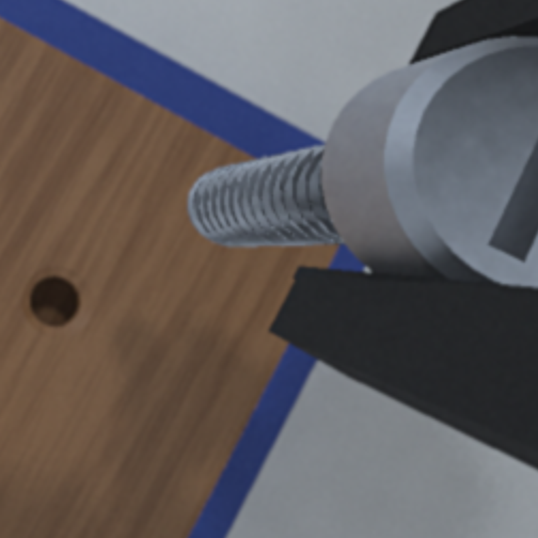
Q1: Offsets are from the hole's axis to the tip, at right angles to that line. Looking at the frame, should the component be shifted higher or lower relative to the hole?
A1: Lower
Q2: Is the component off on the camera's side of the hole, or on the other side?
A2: the other side
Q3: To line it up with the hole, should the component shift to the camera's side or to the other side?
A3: the camera's side
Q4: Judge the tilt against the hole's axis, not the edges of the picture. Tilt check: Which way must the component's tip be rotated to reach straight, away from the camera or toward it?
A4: The tip must be rotated 2° toward the camera.
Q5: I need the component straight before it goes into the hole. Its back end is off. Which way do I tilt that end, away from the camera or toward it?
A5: Away from the camera.
